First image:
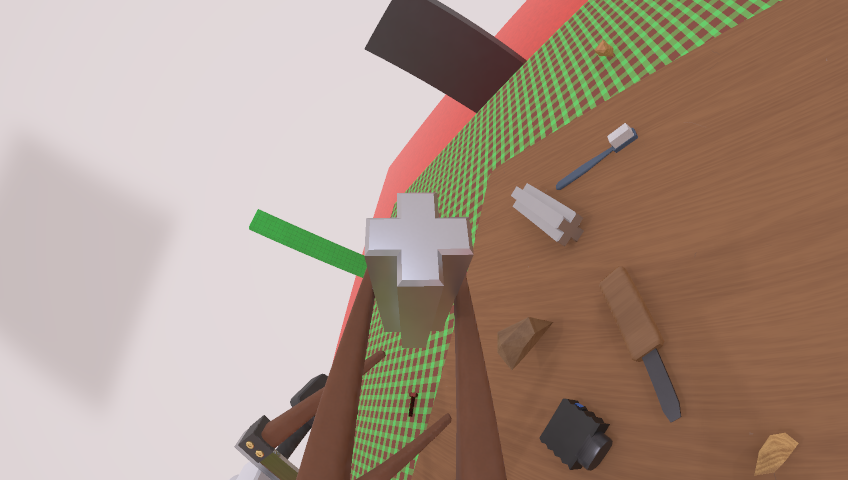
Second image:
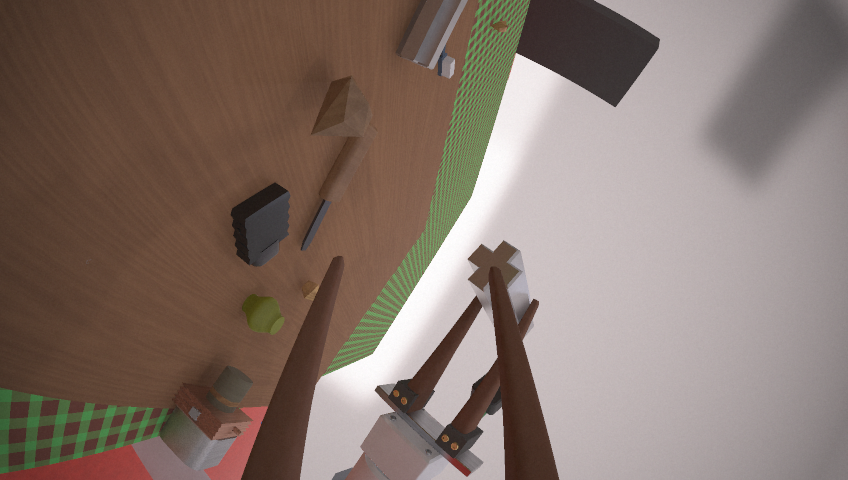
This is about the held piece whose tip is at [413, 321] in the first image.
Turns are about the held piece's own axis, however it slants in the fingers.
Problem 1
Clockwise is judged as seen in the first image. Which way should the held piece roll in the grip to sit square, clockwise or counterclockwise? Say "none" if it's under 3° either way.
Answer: clockwise
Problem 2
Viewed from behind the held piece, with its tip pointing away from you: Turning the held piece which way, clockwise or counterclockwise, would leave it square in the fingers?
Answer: clockwise
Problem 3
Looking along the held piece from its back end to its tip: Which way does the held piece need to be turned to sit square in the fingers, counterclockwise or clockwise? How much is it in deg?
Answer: clockwise, 5.2°
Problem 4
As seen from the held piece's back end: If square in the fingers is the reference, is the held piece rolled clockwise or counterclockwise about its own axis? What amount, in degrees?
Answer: counterclockwise, 5.2°
